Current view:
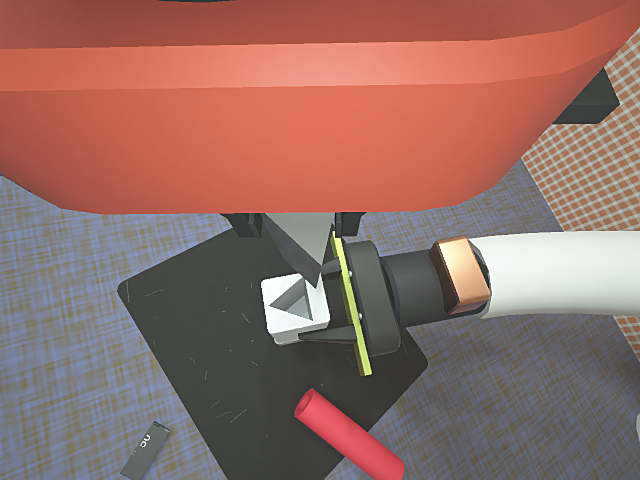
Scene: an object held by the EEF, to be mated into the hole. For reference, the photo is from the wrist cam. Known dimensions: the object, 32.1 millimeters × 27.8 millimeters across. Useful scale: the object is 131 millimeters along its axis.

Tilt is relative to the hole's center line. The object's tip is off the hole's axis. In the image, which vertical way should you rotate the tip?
Down
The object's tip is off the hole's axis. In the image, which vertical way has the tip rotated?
Up
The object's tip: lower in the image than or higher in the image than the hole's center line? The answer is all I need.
higher
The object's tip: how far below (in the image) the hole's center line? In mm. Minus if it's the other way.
-25
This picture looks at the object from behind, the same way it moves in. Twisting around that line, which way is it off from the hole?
Clockwise.
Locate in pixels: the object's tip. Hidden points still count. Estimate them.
[308, 265]
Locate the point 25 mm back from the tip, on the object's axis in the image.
[308, 259]
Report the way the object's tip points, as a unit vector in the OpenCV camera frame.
[-0.03, 0.21, 0.98]
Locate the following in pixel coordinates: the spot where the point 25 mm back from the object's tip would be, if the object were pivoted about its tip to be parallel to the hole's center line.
[309, 253]
